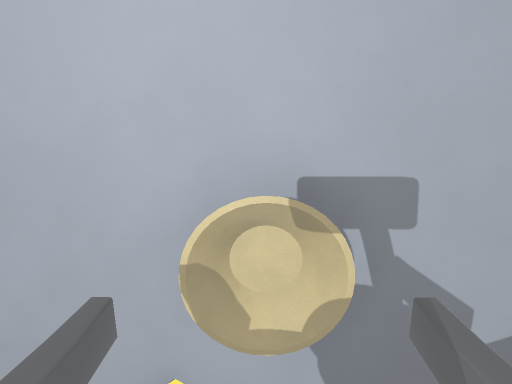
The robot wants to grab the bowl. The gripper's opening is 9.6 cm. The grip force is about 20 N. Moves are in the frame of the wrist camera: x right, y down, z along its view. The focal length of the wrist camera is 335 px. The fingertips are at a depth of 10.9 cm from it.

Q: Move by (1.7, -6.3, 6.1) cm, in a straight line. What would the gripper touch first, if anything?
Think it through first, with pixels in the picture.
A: Path of the gripper's tip: (262, 318) to (293, 148)
Height above the table: 8.6 cm to 1.1 cm
Nothing is in the way.
Answer: Nothing
